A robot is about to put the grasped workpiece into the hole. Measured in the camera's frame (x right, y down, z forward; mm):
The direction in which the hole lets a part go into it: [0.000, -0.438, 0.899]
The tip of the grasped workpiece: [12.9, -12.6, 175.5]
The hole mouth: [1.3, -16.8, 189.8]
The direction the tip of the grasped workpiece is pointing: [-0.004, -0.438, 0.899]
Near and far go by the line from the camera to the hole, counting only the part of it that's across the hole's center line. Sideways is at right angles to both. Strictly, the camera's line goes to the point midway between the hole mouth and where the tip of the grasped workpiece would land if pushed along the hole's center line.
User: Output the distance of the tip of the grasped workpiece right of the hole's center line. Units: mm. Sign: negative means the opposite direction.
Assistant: 12

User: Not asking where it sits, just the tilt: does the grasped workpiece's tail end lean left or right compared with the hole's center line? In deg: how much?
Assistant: 0°

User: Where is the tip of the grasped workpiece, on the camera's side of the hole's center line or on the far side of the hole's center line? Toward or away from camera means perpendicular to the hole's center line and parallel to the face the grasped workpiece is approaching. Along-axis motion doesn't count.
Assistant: Camera's side

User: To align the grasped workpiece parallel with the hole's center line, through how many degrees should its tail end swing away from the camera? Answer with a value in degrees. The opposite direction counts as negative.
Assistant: 0
